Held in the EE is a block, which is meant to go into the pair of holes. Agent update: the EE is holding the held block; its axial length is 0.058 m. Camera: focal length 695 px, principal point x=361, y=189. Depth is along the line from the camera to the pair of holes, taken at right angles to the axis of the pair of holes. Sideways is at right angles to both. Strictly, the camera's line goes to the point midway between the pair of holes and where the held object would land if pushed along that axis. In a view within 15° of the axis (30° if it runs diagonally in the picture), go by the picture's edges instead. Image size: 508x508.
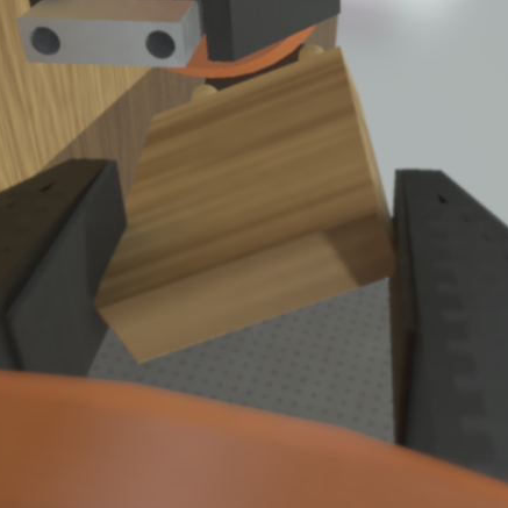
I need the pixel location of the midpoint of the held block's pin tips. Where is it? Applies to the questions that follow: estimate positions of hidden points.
x=258, y=75

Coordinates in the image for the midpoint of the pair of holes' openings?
x=102, y=43

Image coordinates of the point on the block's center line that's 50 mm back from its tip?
x=253, y=246

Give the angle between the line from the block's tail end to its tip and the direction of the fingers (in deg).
7.1°

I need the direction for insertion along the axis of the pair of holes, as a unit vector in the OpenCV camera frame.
[0.01, -0.53, 0.85]

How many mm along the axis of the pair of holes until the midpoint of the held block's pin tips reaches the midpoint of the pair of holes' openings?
1.7 mm

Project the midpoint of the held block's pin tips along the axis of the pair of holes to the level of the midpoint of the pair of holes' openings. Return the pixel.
x=259, y=72

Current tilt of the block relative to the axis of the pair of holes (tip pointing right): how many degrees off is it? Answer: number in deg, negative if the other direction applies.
-5.8

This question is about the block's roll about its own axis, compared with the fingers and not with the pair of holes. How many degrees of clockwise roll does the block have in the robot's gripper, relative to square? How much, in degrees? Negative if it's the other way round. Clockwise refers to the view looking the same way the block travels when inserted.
-20.9

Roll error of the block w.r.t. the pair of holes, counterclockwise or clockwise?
counterclockwise

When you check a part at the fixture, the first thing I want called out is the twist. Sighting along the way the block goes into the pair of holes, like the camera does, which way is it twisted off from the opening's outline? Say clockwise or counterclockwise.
counterclockwise

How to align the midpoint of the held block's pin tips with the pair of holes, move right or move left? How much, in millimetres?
left, 24.9 mm

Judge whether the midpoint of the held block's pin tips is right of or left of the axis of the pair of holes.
right
